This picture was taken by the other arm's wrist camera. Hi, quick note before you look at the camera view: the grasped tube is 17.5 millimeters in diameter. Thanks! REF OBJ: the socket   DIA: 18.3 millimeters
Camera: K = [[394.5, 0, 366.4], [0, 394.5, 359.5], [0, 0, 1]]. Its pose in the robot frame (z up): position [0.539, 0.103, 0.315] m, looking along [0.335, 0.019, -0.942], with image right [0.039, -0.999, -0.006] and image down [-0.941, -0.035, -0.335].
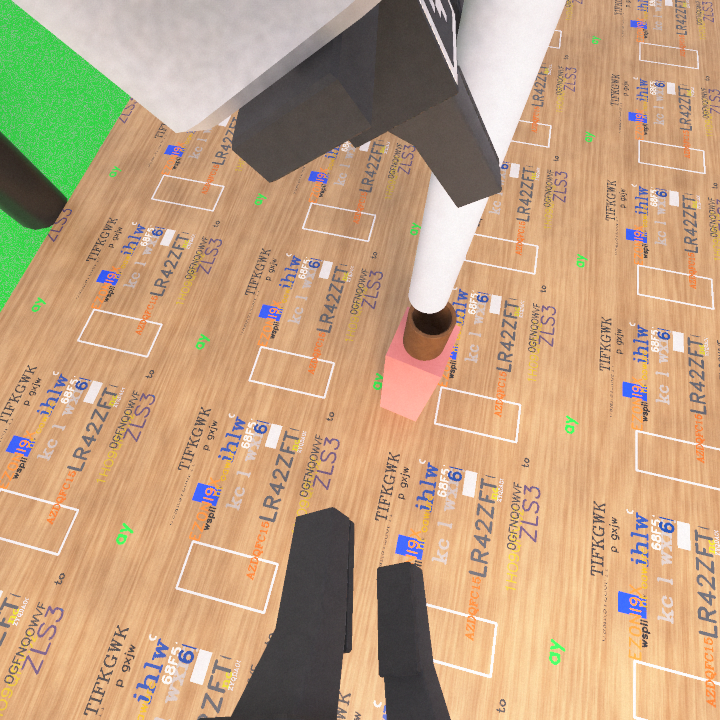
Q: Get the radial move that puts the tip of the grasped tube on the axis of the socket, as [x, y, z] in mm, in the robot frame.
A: [-4.4, -3.3, 0.0]
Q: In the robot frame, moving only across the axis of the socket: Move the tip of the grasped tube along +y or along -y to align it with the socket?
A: -y
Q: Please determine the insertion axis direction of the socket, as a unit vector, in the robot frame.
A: [0.00, 0.00, -1.00]
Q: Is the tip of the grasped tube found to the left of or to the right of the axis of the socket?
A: left
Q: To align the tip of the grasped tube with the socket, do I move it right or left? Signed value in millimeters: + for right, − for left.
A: 4
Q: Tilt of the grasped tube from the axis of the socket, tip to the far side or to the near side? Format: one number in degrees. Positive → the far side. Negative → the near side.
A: 0
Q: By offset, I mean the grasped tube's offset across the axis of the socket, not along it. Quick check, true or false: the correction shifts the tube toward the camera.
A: True
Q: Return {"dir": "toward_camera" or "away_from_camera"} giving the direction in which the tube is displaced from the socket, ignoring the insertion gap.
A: {"dir": "away_from_camera"}
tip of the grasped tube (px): (428, 295)
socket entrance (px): (432, 316)
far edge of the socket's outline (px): (437, 299)
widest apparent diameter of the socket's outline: 40 px
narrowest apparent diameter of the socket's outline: 35 px
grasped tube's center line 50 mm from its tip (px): (450, 218)
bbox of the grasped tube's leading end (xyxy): [408, 278, 448, 313]
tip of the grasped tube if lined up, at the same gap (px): (436, 304)
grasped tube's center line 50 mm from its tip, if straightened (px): (450, 218)
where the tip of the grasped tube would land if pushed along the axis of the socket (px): (425, 307)
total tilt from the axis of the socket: 0 degrees
